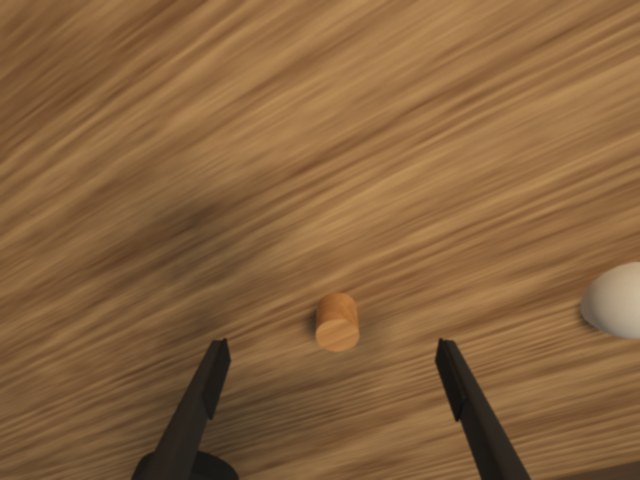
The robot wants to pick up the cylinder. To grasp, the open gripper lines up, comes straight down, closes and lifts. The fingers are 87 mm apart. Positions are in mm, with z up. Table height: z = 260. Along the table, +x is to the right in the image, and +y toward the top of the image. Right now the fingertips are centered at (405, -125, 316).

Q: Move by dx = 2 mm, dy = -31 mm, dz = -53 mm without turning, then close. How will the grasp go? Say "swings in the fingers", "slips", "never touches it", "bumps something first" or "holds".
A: holds

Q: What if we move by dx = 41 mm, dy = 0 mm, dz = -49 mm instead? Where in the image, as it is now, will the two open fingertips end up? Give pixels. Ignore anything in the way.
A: (326, 282) and (487, 281)

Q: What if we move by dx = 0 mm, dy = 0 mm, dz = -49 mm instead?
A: (252, 281) and (411, 280)
